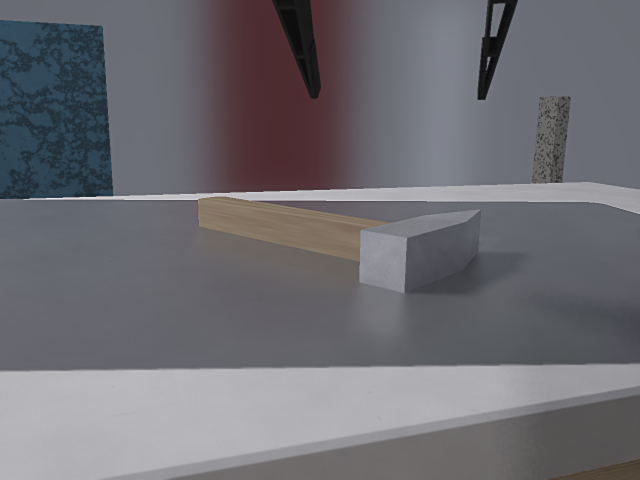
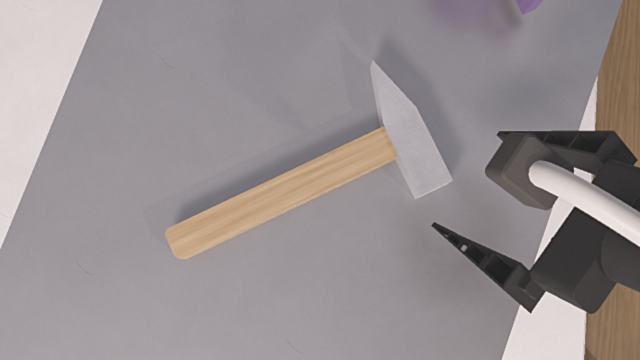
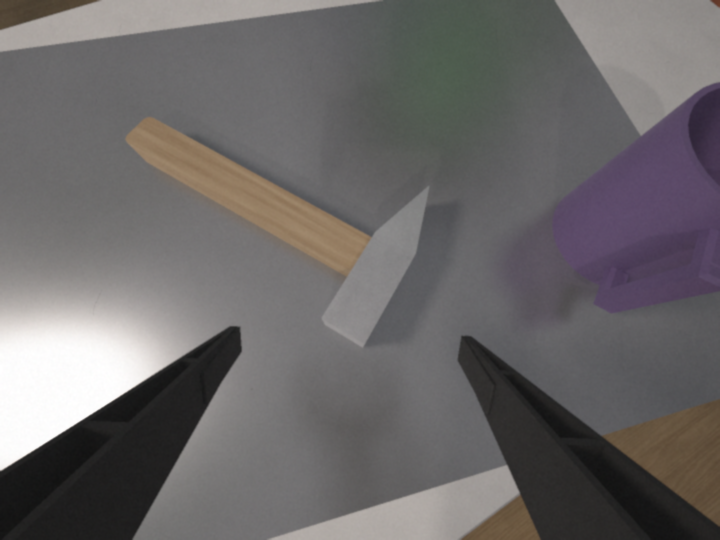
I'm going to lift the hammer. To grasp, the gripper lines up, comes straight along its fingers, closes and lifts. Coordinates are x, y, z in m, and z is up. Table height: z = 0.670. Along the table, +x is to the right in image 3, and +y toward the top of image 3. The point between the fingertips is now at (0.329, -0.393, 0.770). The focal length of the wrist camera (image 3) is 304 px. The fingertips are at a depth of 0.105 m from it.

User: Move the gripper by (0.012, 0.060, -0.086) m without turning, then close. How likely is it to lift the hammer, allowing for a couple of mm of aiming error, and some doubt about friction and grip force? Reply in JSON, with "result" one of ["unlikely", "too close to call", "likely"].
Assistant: {"result": "too close to call"}

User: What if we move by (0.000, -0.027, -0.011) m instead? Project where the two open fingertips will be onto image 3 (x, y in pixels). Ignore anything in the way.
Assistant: (243, 419) and (455, 427)

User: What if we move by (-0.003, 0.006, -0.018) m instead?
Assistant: (250, 328) and (434, 336)
